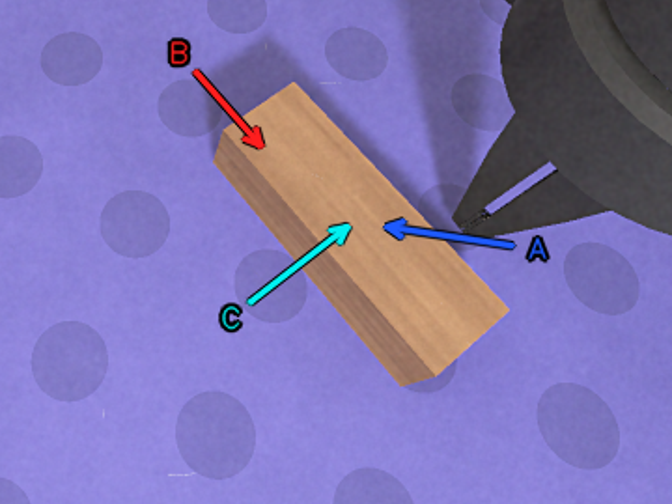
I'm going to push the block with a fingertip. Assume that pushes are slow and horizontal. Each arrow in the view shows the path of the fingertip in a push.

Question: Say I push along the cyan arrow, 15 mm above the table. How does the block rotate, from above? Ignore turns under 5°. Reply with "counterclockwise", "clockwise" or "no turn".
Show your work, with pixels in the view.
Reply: The push goes from (250, 302) to (347, 227).
In the view, it goes mostly right.
The center of mass is at (345, 228).
The push's line passes through the center of mass.
Pushing right, through the center of mass, slides it with almost no turn.
Answer: no turn
